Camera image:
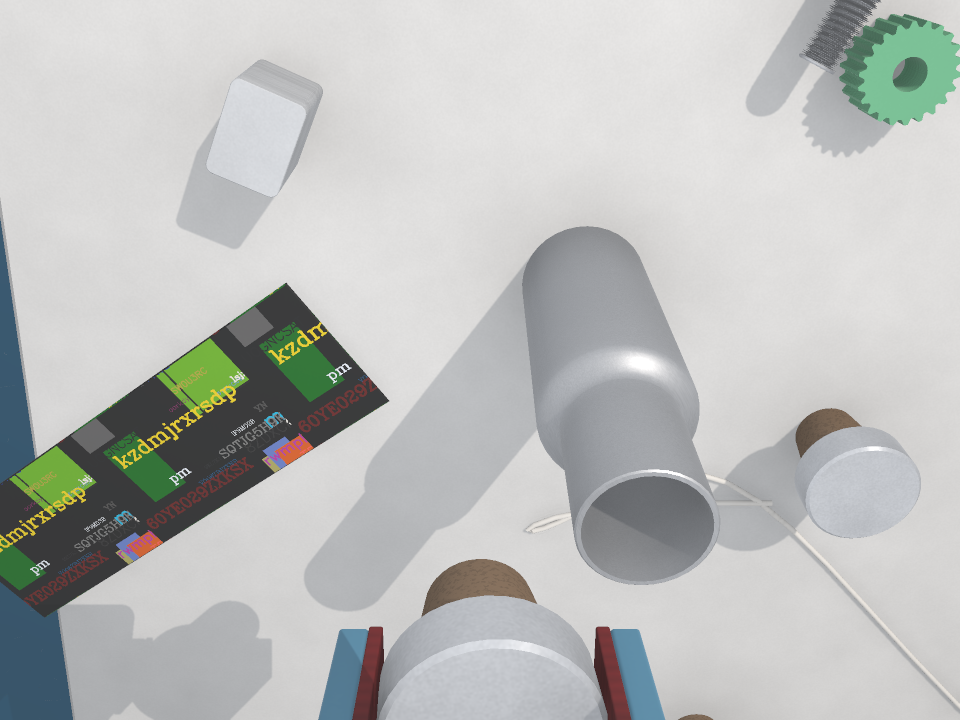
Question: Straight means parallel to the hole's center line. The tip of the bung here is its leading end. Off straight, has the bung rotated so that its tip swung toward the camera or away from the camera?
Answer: Away from the camera
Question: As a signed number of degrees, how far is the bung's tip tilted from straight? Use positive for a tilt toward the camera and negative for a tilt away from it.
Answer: -9°
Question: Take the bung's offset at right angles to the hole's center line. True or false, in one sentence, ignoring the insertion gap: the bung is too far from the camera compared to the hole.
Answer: True, it is too far from the camera.
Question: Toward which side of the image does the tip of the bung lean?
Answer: Left
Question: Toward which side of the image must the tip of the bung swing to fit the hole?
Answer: Right
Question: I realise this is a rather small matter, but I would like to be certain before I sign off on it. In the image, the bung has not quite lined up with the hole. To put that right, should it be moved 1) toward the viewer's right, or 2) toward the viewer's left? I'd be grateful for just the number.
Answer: 1
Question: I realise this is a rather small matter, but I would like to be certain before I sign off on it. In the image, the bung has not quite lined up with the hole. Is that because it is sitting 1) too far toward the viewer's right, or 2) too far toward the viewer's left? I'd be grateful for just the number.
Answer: 2
